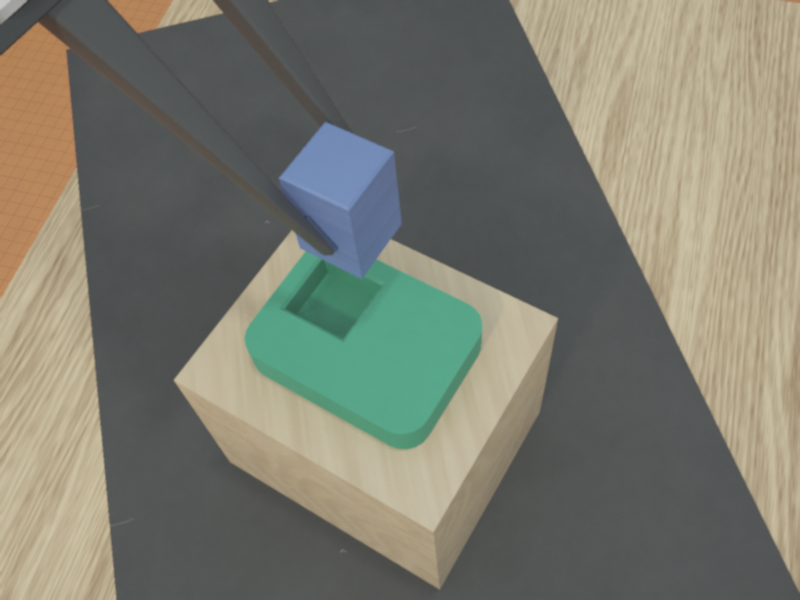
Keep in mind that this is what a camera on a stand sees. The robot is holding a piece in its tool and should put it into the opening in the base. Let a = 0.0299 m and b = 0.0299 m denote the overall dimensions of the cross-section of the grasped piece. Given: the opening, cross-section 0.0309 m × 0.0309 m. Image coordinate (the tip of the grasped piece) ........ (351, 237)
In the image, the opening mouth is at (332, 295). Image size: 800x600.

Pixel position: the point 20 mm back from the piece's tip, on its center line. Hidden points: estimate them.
(345, 208)

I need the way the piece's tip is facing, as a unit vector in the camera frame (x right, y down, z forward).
[0.06, 0.50, 0.86]

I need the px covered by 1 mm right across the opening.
2.3

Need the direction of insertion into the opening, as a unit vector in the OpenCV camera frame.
[0.06, 0.50, 0.86]

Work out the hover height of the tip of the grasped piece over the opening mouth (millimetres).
36

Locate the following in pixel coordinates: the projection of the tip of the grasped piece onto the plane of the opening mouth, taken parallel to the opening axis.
(360, 282)

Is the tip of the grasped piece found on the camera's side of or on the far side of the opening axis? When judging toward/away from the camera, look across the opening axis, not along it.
far side
